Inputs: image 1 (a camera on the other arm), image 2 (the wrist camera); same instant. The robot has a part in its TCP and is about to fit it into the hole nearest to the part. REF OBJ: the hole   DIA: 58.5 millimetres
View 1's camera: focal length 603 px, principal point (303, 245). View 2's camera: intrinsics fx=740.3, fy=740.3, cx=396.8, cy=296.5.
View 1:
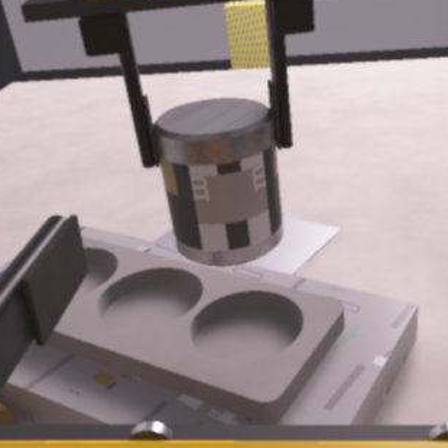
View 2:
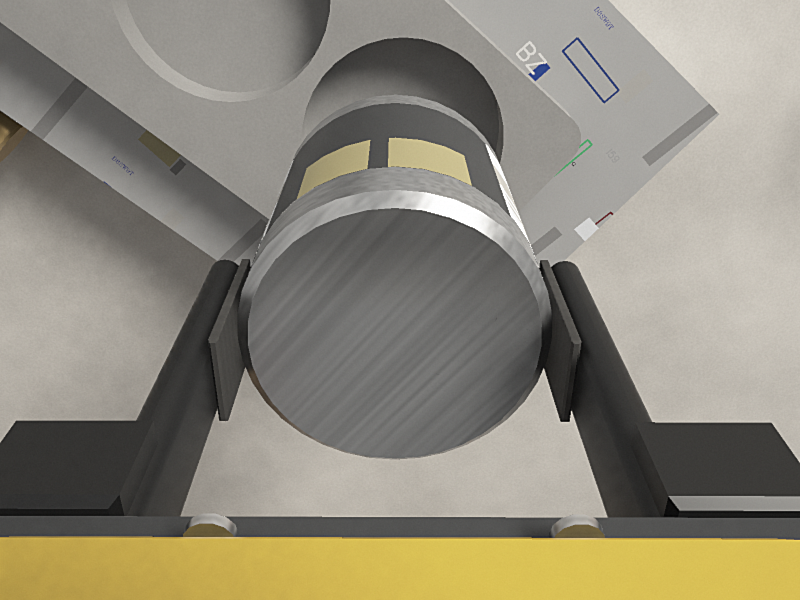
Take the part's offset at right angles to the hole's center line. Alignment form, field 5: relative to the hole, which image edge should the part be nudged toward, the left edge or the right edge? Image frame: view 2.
Right edge

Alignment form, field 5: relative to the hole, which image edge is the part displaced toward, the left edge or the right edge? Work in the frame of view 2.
Left edge

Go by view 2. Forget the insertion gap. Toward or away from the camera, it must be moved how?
Away from the camera
